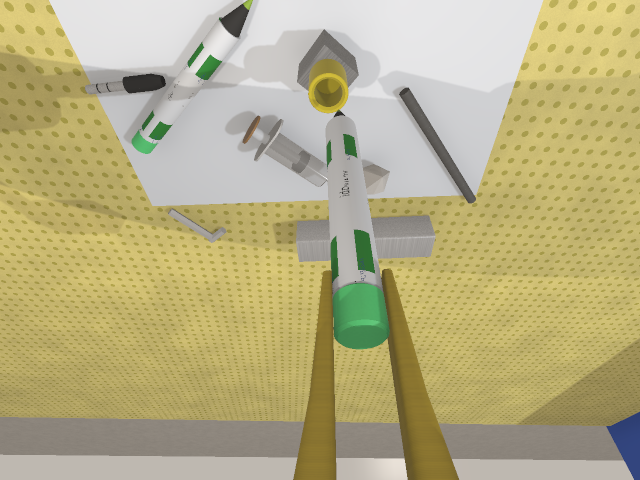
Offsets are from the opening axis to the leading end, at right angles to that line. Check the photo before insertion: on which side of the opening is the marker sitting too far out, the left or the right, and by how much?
The right, 5.4 mm
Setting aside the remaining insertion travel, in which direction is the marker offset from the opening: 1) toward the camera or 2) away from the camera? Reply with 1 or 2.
2
